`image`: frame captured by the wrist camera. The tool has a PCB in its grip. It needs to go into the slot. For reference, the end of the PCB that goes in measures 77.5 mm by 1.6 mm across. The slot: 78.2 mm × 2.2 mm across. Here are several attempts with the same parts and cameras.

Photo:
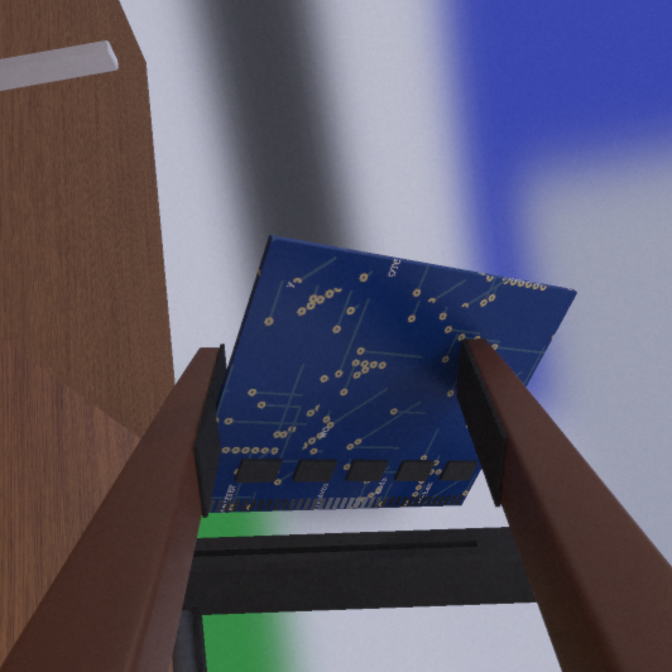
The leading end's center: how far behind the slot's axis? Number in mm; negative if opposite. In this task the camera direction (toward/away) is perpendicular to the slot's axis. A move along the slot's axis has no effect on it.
-2

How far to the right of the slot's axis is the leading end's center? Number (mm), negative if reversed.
3

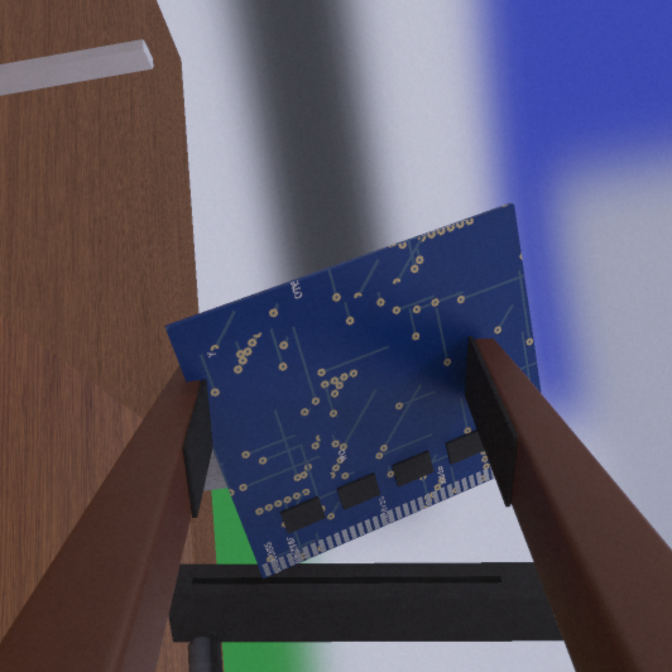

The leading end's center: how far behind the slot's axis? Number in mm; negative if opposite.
4

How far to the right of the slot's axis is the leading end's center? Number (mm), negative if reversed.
16

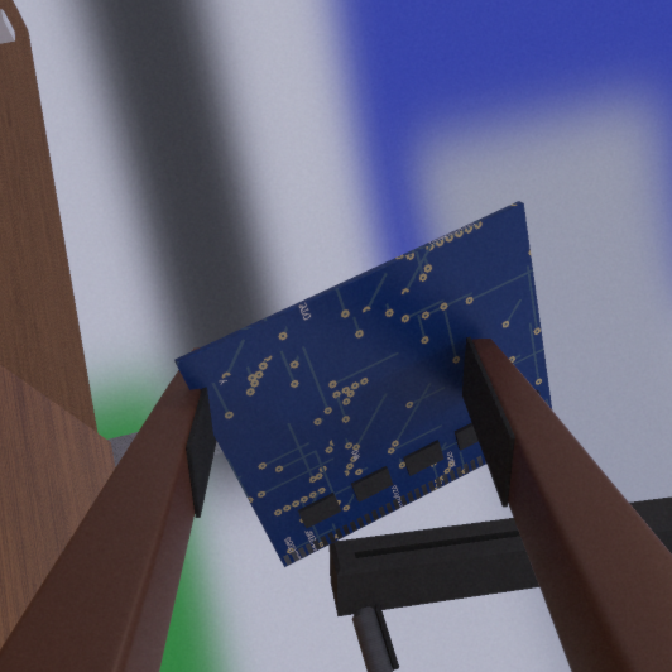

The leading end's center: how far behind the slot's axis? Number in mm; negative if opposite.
-8

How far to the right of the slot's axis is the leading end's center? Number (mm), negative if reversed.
-20

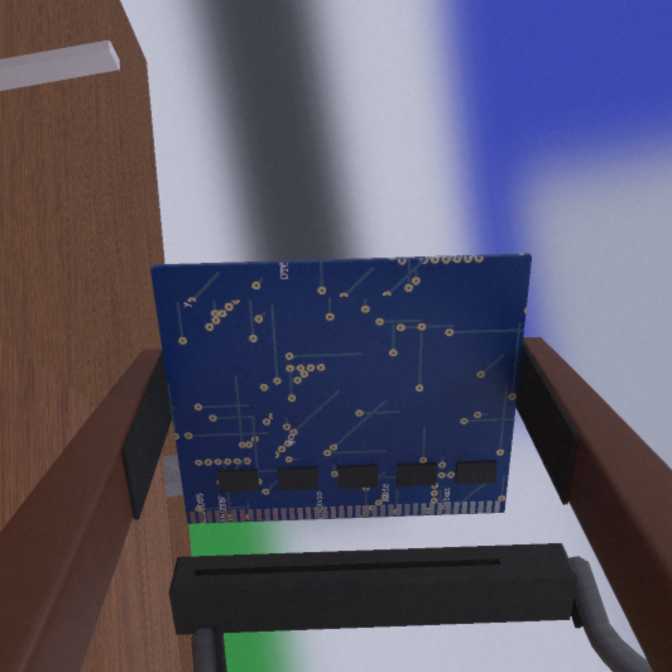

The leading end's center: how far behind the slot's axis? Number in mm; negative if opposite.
0

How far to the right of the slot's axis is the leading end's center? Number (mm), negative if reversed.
0

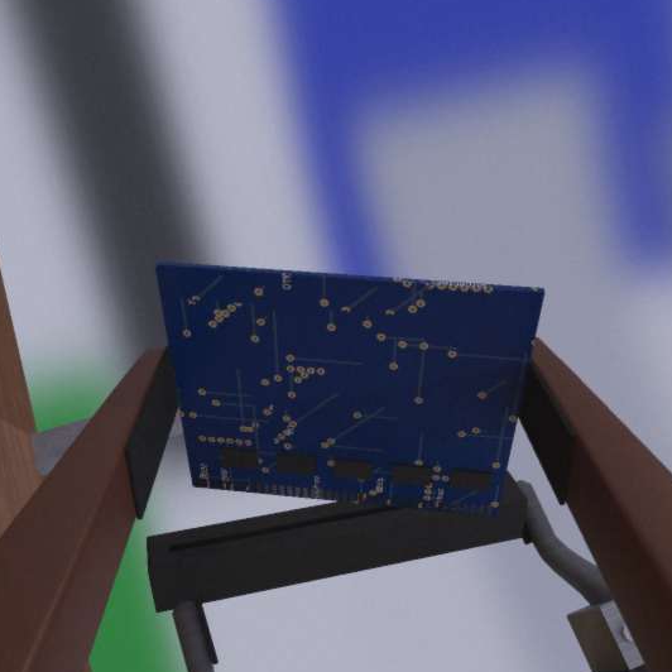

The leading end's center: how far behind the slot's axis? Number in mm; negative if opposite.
-2

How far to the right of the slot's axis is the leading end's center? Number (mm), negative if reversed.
6

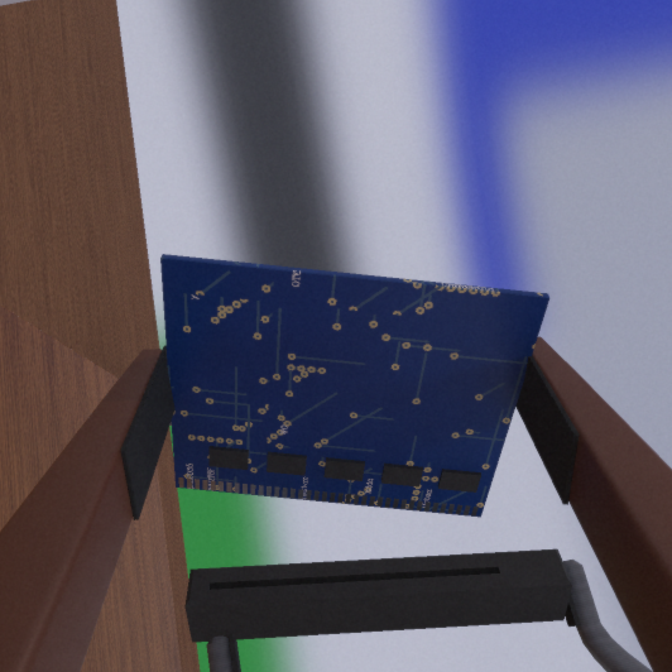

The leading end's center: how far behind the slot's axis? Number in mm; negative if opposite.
4

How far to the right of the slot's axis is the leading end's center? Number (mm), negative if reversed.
-6

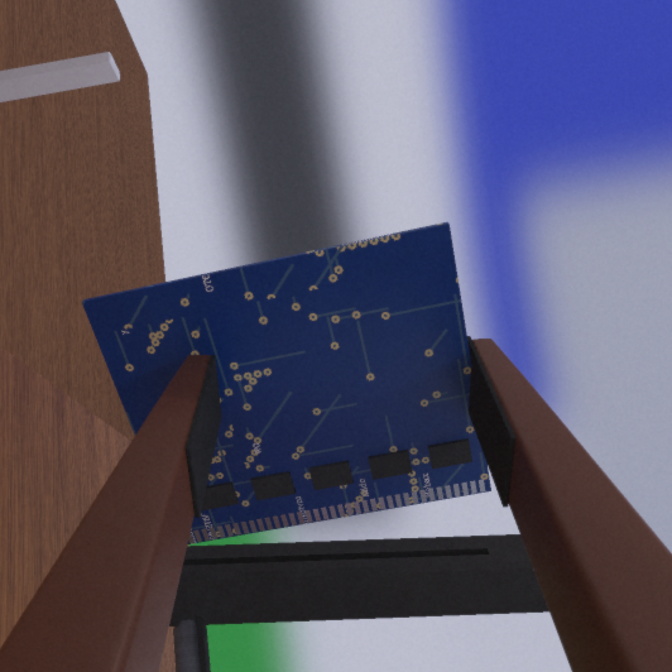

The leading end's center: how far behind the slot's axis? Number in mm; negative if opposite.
0

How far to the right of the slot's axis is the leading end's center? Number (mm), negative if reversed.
0

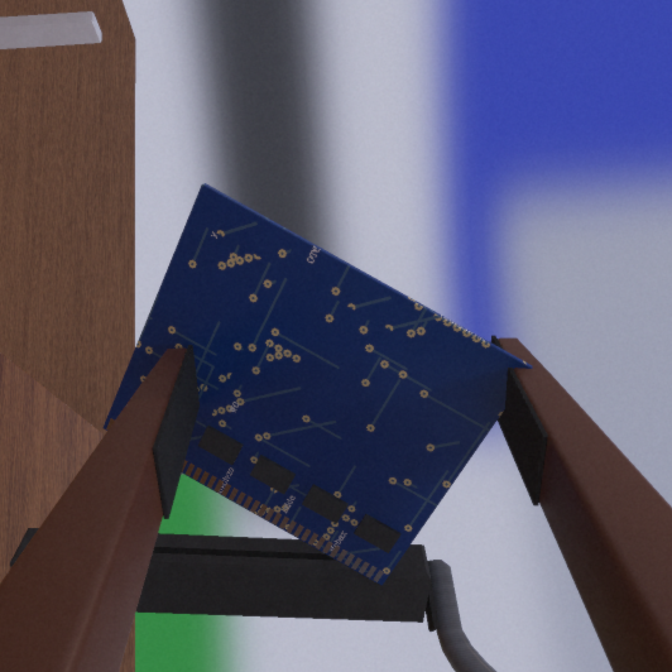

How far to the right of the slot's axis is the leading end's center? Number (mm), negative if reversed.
10
